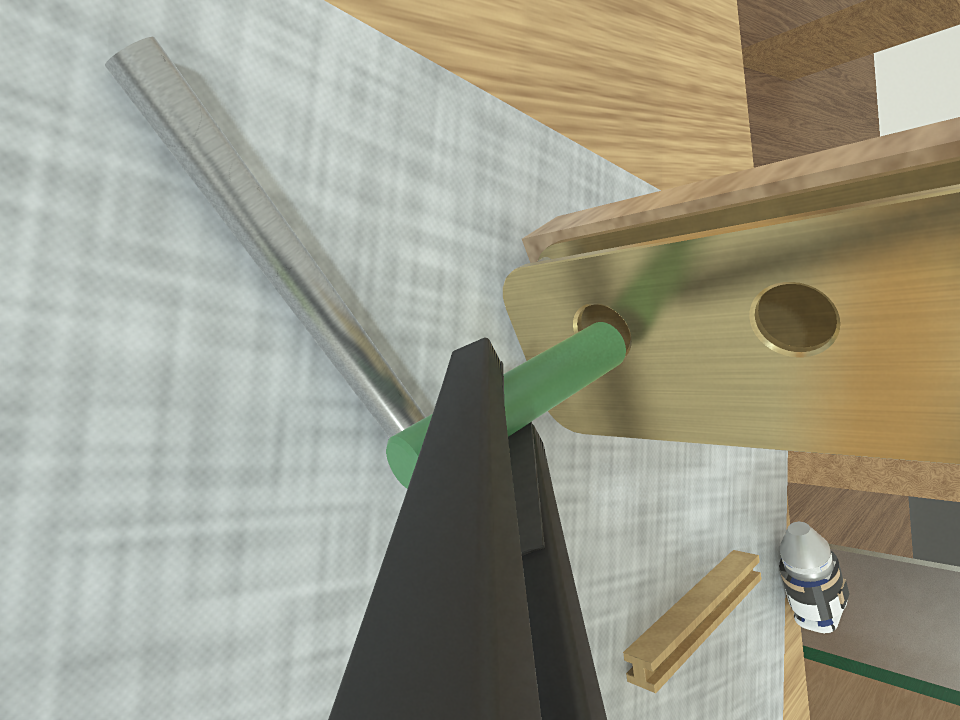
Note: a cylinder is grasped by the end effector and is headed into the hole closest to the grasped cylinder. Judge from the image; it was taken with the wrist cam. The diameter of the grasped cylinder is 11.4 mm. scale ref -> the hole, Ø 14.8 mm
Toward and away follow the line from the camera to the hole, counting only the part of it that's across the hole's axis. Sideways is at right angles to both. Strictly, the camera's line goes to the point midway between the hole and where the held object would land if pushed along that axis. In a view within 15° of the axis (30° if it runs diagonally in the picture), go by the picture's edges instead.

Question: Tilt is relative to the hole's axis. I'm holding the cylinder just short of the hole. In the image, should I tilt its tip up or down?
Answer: Up
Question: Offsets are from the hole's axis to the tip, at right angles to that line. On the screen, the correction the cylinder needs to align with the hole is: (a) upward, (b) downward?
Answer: (a) upward
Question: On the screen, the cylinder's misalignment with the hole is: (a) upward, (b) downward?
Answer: (b) downward
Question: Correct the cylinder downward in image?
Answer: No
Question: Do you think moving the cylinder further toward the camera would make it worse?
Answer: Yes
